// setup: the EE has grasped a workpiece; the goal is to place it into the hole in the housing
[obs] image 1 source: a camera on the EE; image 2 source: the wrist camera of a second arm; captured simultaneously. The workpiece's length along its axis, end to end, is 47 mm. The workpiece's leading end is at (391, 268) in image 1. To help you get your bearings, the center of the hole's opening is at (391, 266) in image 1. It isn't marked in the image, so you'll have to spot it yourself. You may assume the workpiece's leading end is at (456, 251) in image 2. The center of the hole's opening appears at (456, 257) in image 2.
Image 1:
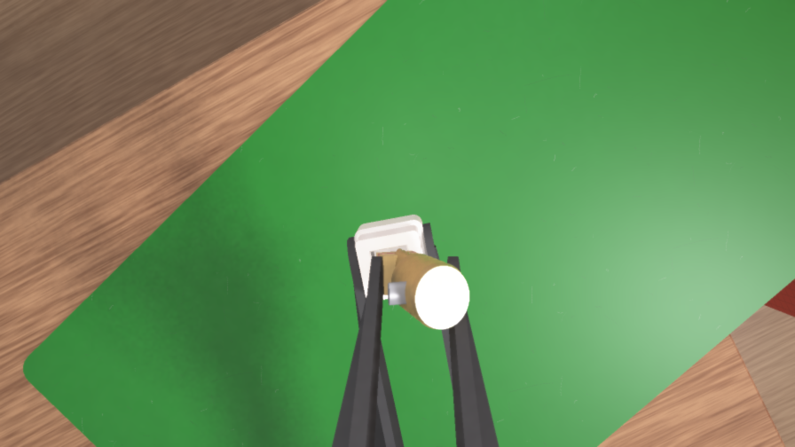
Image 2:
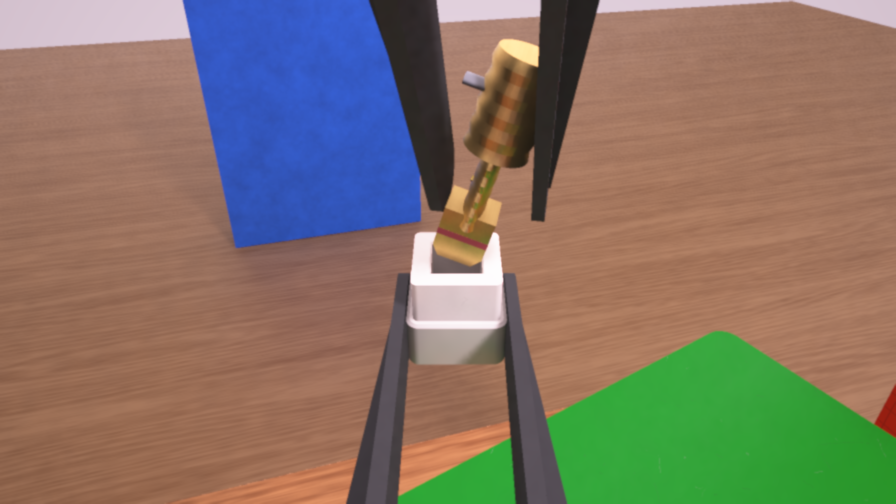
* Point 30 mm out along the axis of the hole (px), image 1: (387, 294)
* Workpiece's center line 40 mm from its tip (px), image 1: (432, 292)
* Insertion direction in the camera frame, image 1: [0.02, -0.18, 0.98]
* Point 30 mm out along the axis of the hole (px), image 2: (456, 138)
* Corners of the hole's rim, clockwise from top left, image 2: (432, 242), (481, 242), (482, 272), (430, 272)
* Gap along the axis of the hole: 2 mm
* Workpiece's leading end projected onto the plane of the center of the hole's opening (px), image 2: (456, 257)
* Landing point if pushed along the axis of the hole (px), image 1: (391, 266)
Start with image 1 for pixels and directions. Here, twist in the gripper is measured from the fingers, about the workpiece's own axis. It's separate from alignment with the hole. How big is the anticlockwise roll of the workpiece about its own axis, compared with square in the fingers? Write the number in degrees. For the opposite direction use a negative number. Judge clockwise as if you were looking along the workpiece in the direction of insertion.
0.8
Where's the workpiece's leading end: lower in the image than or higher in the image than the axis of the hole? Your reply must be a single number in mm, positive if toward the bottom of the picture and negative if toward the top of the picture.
0
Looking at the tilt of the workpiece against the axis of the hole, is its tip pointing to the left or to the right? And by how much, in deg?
Left, 16.9°
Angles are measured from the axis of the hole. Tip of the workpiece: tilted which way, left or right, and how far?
16.9° to the left
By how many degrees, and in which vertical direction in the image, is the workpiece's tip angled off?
5.5° down
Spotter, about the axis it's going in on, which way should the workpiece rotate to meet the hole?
Counterclockwise
